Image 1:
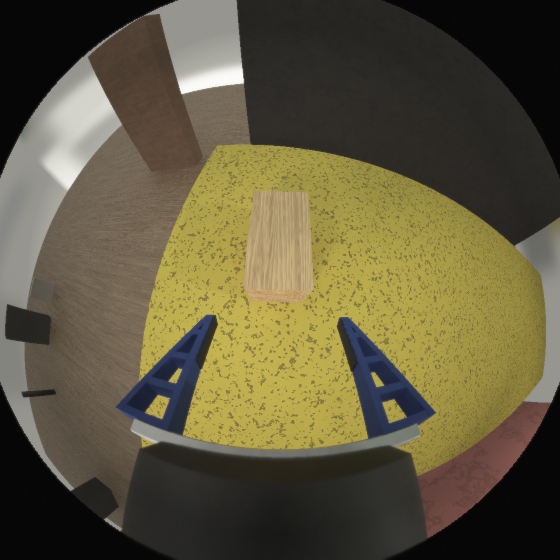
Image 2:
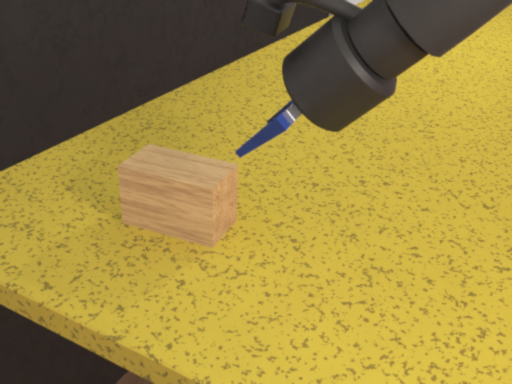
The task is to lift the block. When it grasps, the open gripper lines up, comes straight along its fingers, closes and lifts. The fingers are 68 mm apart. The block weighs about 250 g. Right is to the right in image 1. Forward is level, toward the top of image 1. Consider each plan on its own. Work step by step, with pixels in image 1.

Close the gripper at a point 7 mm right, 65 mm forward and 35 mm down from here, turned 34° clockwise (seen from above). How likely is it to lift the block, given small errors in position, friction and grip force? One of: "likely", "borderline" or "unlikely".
Open fingertips: [254, 223] and [321, 266]
Their height above the table: 80 mm
Way in: clear.
Between the pads: nothing. They close 15 mm to the side of it.
Answer: unlikely

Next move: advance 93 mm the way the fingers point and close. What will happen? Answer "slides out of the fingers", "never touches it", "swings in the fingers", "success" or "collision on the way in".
Open fingertips: [244, 256] and [313, 258]
Their height above the table: 49 mm
Way in: clear.
The fingers overlap it by 29 mm from their tips.
Width at the pads: 58 mm
Once gripped, the pads press on it head-on.
Weight: about 250 g
Center of mass: [279, 248]
The pads can hold that.
Answer: success

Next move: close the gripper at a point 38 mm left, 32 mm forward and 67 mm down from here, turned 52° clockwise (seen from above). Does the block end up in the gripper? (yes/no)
Open fingertips: [219, 263] and [257, 319]
Their height above the table: 48 mm
Way in: clear.
Between the pads: nothing. They close 6 mm short of it.
Answer: no

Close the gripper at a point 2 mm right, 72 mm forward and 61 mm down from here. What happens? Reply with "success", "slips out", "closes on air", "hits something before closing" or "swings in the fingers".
Open fingertips: [244, 248] and [314, 250]
Their height above the table: 54 mm
Way in: clear.
The fingers overlap it by 22 mm from their tips.
Width at the pads: 57 mm
Once gripped, the pads press on it head-on.
Weight: about 250 g
Center of mass: [279, 248]
The pads can hold that.
Answer: success

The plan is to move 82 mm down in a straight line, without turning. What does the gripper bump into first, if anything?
Path of the gripper's tip: [277, 322] to [277, 326]
Height above the table: 115 mm to 33 mm
Nothing is in the way.
Answer: Nothing

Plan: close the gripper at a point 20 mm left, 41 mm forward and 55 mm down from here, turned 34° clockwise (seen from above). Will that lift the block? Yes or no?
Open fingertips: [226, 258] and [286, 301]
Their height above the table: 60 mm
Way in: clear.
The fingers overlap it by 15 mm from their tips.
They meet a corner or a slope.
That's too steep for friction to hold.
Answer: No
